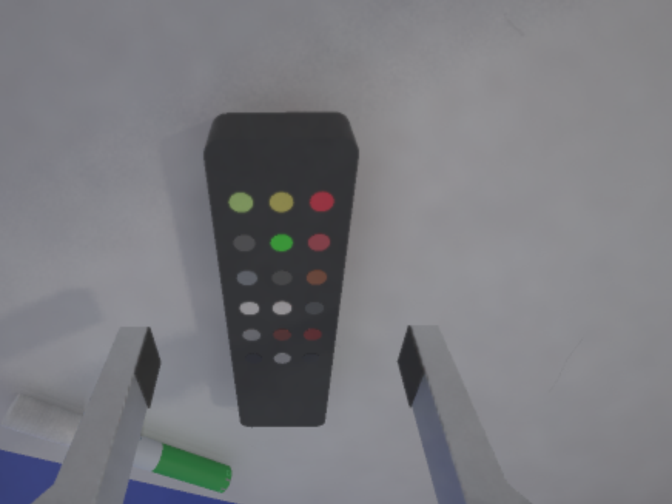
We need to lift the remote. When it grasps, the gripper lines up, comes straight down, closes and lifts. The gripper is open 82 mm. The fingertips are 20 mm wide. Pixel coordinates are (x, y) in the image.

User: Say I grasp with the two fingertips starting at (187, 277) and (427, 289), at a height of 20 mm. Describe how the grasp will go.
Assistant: The fingers miss it, and close on air.
